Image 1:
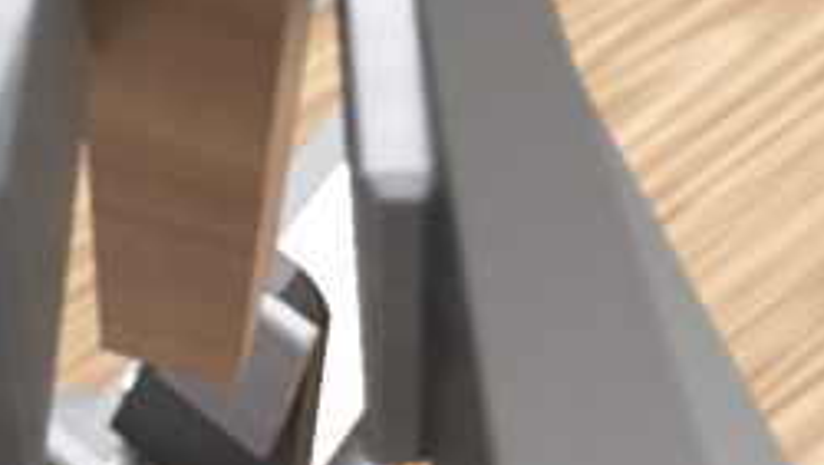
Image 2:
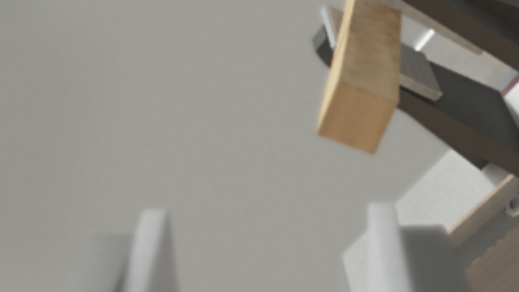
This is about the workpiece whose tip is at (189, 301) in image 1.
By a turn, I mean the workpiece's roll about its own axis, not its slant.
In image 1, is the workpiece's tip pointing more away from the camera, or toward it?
Away

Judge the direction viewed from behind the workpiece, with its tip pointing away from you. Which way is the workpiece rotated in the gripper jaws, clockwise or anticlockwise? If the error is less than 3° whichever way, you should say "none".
Clockwise

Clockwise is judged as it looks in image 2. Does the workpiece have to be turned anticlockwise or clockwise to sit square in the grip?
Clockwise

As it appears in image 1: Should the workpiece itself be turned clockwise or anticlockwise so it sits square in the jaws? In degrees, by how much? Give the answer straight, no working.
17° anticlockwise
